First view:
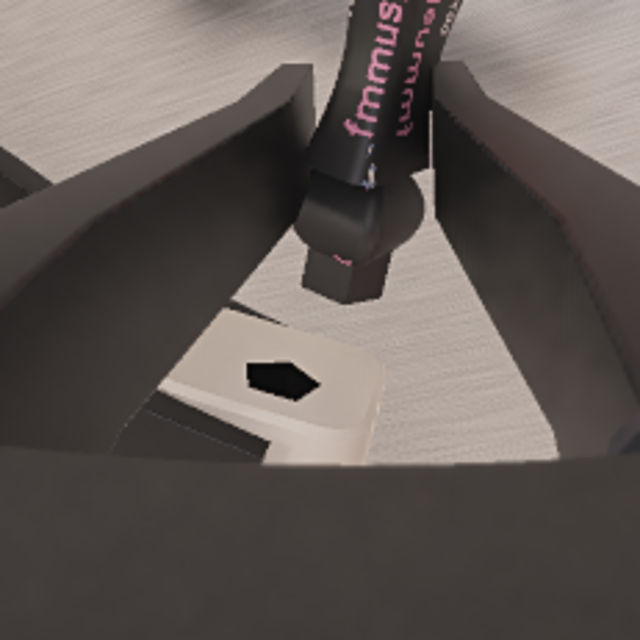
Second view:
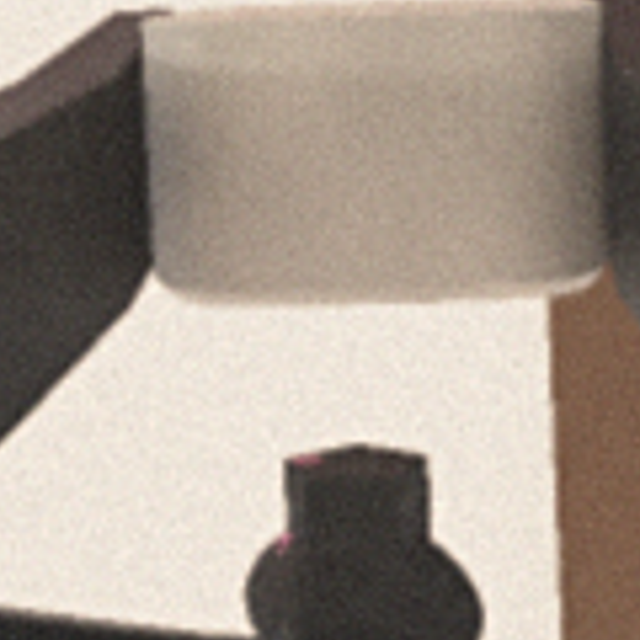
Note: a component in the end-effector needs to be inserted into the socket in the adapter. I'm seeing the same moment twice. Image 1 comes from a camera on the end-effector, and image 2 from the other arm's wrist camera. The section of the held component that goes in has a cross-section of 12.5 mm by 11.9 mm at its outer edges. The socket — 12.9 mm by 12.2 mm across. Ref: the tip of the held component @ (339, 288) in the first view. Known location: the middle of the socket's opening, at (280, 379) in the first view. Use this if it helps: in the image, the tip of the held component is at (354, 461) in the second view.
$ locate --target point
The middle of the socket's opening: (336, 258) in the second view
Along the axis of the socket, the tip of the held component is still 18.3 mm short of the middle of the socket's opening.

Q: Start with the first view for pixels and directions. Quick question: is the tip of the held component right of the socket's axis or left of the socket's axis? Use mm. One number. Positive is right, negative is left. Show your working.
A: Tip at (339, 288), socket at (280, 379)
Gap along the axis ≈ 18.3 mm
Pushed straight in, it lands at (316, 389)
Its miss has a component of 36.8 px right
Scale that way ≈ 6.31 px/mm
Offset = 36.8 / 6.31 = 5.8 mm
Final answer: 5.8
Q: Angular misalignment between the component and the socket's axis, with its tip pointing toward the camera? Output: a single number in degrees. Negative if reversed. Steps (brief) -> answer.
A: Tip at (339, 288)
30 mm back along its center line: (382, 101)
If it were straight, that would be at (382, 101)
The difference has a component of 0.0 px toward the camera
At about 1.44 px/mm, that's 0.0 / 1.44 = 0.0 mm
Its rear end leans asin(0.0 / 30) = 0° that way
Final answer: 0
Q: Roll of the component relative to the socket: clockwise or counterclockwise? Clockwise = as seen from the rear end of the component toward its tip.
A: Clockwise
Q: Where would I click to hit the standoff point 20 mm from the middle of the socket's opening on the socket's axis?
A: (304, 268)
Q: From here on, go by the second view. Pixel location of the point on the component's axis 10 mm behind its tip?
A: (359, 573)
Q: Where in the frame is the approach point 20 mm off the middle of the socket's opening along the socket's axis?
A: (347, 500)
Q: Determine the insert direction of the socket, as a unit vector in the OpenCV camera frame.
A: [-0.04, -1.00, 0.00]
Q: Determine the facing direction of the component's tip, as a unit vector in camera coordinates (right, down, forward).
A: [-0.04, -1.00, 0.00]
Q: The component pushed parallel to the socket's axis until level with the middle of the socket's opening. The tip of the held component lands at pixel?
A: (343, 246)
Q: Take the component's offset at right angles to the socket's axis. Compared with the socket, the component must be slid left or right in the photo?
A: Left
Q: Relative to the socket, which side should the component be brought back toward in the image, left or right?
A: Left
